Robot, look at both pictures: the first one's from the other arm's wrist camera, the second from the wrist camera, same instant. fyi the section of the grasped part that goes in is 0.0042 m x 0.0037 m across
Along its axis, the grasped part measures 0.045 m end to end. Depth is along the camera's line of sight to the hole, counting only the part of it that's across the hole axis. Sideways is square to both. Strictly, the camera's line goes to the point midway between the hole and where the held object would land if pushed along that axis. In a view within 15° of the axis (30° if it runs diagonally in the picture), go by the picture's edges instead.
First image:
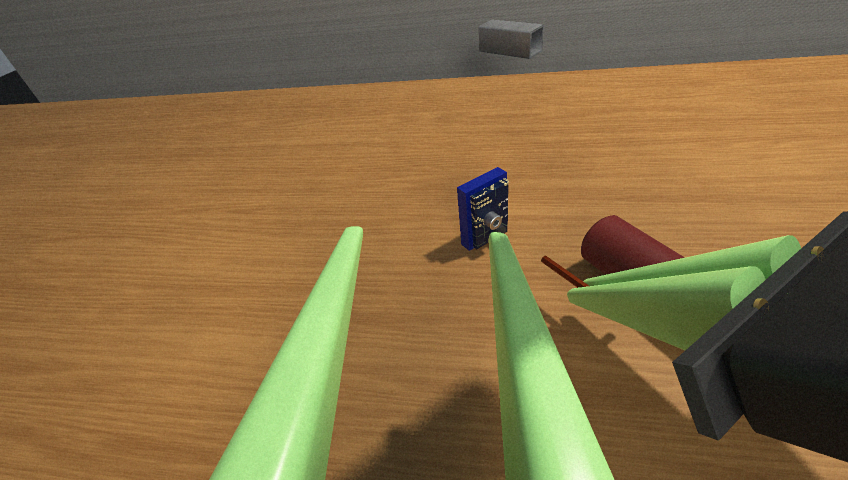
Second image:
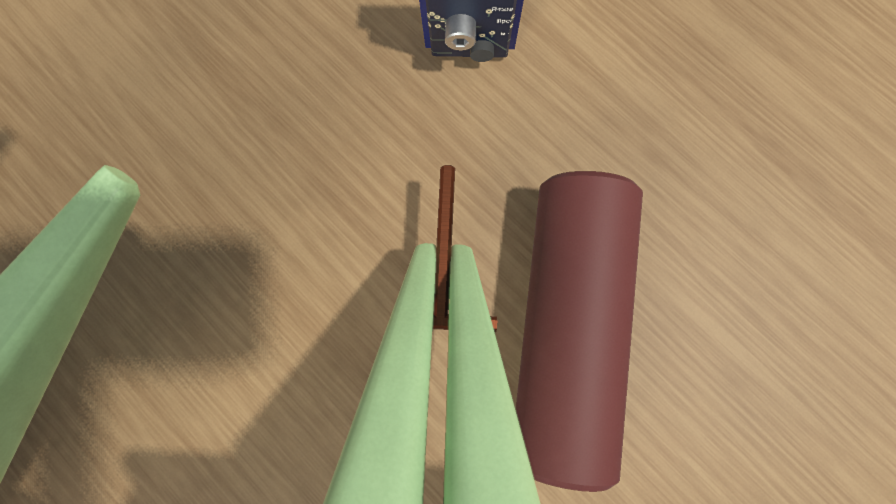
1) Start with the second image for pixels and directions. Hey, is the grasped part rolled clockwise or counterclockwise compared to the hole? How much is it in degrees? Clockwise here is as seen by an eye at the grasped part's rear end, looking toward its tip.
Unclear from this view: somewhere between 6° clockwise and 24° counterclockwise. A closer look or another angle would help.
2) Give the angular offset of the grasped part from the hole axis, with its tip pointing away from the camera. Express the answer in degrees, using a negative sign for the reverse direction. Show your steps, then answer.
If it were straight, the grasped part would be seen about 72° from end-on
It's seen about 72° from end-on
Its rear end leans 72 - 72 = 0°
So: 0
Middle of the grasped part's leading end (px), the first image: [543, 258]
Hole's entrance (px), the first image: [496, 223]
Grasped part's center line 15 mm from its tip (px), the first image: [566, 274]
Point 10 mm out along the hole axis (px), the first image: [508, 231]
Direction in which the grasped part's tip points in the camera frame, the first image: [-0.56, -0.50, 0.67]
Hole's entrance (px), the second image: [460, 42]
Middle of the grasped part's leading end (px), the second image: [447, 166]
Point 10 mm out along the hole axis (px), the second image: [458, 74]
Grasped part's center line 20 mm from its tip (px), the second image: [444, 236]
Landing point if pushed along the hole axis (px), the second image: [453, 41]
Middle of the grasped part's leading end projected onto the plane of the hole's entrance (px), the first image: [493, 223]
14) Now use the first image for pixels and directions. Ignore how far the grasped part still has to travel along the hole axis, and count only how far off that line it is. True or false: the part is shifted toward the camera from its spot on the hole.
True
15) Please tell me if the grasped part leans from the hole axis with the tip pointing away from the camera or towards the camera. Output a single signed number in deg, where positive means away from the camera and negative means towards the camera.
0
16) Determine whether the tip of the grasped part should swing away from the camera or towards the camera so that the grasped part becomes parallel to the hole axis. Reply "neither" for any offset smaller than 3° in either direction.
neither
